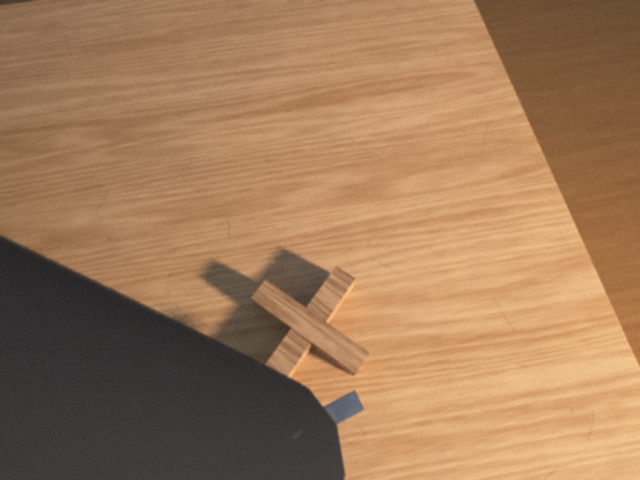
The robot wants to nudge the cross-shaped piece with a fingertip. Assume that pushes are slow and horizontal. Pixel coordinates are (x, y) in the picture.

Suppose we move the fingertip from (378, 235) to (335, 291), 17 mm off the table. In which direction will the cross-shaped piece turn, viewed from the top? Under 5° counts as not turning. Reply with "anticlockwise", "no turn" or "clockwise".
no turn
